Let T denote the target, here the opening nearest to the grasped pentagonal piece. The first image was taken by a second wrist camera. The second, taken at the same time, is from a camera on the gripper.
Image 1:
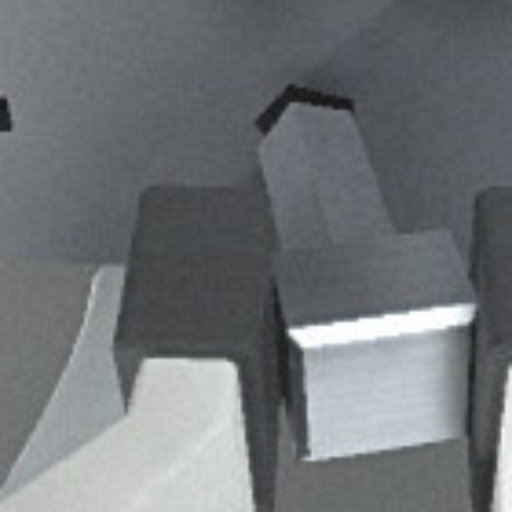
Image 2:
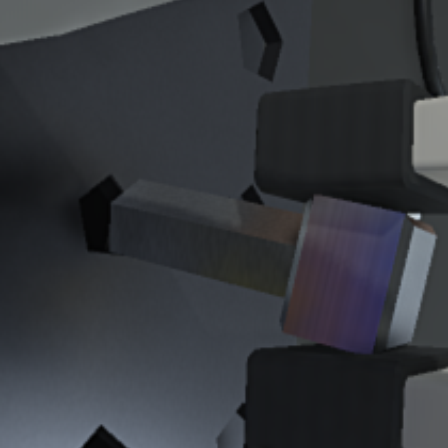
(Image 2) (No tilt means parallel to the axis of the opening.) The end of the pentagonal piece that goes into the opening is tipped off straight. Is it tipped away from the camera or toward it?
toward
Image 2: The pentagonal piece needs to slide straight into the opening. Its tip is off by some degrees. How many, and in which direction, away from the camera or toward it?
7.8 degrees, toward the camera.
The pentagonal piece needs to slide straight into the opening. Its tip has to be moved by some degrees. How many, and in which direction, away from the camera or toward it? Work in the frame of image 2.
7.8 degrees, away from the camera.
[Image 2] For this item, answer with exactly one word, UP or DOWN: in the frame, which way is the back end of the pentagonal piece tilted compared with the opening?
DOWN
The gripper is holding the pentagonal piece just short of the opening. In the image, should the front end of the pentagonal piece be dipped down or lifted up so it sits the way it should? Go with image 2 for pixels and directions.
down
